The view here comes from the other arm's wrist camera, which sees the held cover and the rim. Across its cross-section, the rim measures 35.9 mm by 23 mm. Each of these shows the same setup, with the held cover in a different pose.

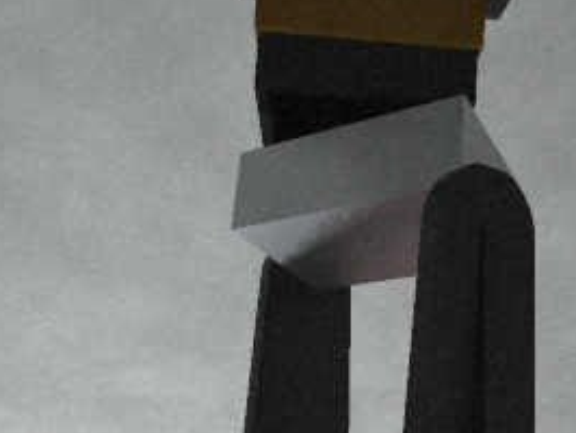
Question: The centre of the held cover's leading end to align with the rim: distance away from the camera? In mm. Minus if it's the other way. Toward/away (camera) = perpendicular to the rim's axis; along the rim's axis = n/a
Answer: 1
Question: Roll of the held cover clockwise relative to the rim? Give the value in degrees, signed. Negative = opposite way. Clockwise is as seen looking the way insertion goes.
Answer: -32
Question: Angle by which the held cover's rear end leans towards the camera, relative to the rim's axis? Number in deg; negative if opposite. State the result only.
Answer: 6
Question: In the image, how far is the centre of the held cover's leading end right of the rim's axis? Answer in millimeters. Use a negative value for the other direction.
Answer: 4
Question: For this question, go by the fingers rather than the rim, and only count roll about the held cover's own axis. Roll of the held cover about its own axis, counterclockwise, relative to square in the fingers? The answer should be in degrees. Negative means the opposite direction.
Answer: -26
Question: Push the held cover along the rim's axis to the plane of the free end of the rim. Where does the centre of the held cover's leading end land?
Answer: x=384, y=128
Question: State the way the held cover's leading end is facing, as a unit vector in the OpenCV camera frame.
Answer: [0.07, -0.97, 0.24]

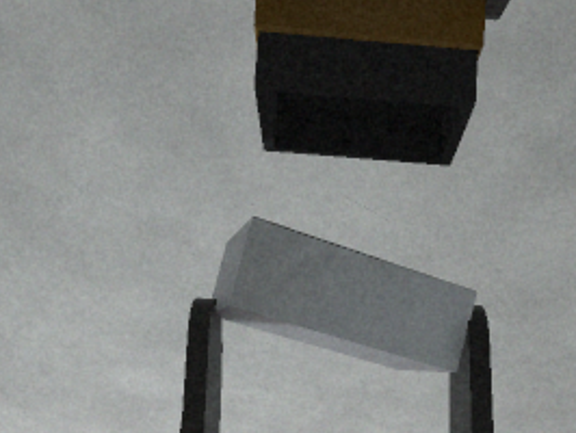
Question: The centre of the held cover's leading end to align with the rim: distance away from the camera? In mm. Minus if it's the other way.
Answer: -8
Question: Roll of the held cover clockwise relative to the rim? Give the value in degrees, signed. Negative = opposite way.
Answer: 16
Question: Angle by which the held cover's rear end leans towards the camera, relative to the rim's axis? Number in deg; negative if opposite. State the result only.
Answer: -6
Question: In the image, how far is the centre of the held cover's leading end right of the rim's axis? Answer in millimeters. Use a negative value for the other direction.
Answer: -1
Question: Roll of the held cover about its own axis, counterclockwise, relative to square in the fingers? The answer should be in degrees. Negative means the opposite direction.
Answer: -15
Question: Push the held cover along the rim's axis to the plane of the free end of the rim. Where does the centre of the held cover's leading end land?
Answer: x=353, y=148
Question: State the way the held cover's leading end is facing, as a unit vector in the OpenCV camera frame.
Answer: [0.25, -0.97, 0.03]

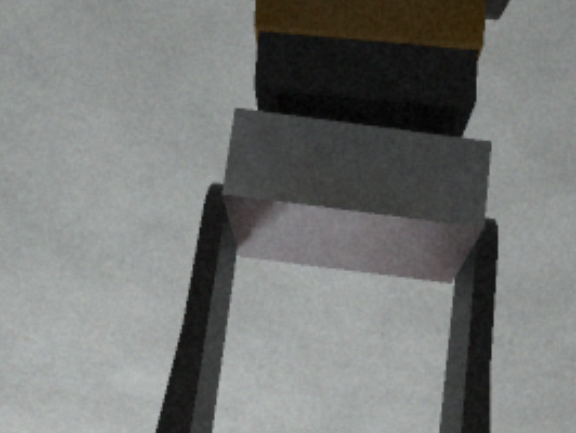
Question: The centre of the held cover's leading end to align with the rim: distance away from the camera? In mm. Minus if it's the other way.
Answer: 0
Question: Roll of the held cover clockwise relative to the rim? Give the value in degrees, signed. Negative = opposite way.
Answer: 0
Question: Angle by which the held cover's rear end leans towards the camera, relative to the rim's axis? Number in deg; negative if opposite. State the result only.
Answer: 2
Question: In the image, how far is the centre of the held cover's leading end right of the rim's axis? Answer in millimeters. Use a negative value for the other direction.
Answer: 0
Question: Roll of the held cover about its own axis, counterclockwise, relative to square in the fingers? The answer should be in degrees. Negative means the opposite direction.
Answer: 0
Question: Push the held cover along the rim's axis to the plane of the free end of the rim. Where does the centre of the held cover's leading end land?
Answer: x=361, y=128
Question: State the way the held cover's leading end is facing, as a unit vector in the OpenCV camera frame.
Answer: [0.11, -0.98, 0.16]

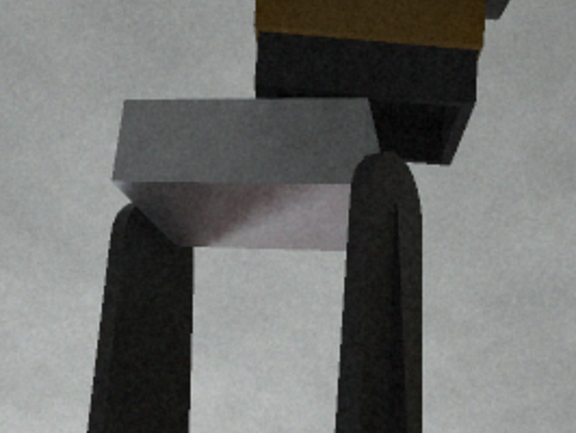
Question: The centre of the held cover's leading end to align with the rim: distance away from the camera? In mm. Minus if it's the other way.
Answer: -3
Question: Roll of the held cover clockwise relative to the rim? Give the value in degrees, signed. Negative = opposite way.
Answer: -12
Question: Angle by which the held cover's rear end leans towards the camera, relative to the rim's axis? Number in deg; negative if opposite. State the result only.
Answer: 2
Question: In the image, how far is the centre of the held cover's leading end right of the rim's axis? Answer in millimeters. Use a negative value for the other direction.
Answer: -17
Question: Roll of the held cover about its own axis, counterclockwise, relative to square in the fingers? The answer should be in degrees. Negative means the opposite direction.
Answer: -20
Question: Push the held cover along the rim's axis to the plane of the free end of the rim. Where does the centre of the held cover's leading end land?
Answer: x=267, y=127
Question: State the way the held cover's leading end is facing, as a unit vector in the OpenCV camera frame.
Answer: [0.09, -0.98, 0.17]

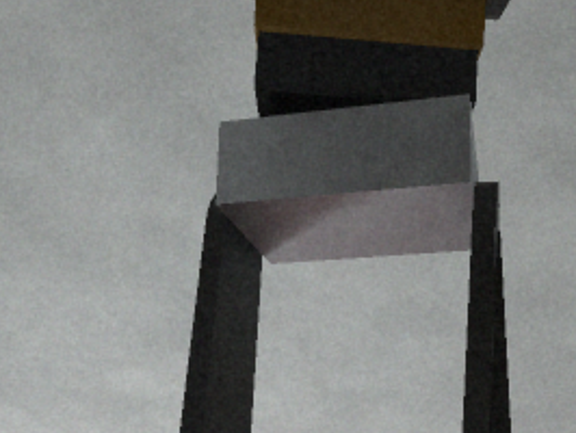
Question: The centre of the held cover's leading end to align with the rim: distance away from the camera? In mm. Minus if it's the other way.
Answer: 0
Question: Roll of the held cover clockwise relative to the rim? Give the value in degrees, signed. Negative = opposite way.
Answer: -15
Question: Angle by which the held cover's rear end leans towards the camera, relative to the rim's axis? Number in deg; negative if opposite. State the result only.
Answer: 2
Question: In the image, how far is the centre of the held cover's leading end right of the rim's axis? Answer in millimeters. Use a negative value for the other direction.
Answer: 0
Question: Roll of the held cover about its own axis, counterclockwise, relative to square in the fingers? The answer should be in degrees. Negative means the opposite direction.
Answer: 0
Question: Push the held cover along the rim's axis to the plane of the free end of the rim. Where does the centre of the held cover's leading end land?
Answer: x=359, y=129
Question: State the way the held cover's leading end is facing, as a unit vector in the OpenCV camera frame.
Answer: [0.01, -0.98, 0.17]

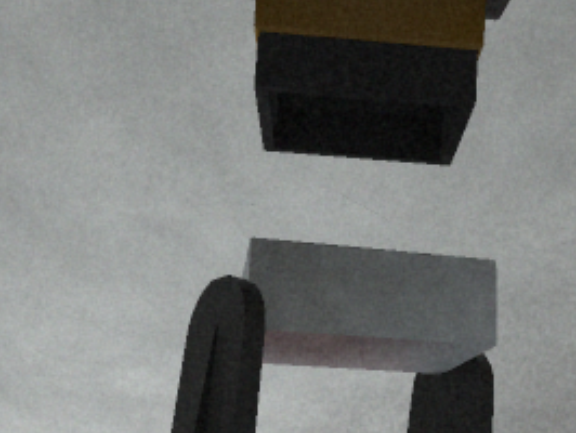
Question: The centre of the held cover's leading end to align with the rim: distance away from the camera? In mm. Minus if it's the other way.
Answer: -5
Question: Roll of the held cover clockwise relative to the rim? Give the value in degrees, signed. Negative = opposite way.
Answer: 9
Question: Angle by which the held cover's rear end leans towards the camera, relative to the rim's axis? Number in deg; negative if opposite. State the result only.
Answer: 1
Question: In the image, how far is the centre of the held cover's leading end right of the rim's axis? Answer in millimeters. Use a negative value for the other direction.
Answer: 1
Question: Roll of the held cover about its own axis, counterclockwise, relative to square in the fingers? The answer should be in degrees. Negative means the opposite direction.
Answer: 27
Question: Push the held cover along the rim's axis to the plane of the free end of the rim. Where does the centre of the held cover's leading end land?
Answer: x=367, y=142
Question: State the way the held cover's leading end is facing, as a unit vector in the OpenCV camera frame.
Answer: [0.02, -0.99, 0.15]
